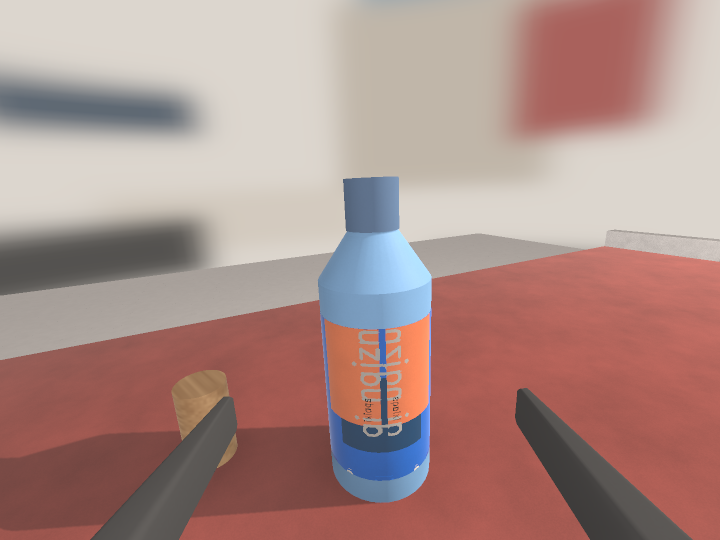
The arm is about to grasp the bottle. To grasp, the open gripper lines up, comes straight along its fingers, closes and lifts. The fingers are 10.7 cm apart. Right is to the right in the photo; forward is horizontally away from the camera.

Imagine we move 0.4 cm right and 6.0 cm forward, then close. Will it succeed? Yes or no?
Yes

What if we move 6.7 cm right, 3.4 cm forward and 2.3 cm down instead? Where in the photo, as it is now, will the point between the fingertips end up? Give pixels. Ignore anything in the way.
(506, 398)

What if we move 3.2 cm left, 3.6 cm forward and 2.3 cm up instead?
(301, 316)

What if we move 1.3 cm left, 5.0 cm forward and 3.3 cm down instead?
(349, 399)

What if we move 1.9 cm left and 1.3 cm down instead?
(326, 437)
